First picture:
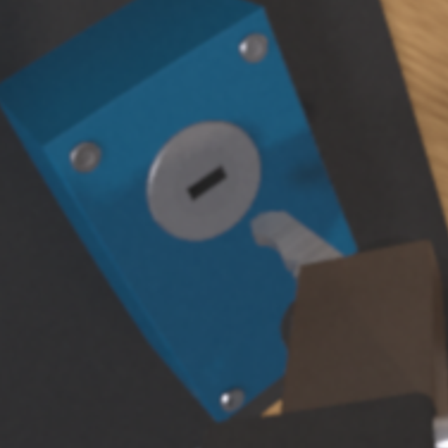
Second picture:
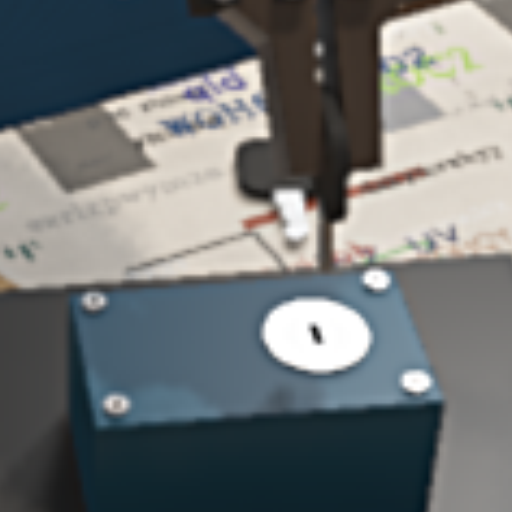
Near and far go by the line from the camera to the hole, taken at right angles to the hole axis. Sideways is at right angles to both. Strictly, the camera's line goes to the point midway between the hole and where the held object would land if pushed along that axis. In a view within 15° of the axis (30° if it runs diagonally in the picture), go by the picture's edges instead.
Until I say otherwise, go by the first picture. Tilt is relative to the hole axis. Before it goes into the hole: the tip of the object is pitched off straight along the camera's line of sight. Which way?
Toward the lens
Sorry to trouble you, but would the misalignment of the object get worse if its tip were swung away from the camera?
No
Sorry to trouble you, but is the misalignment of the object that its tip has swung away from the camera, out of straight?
No
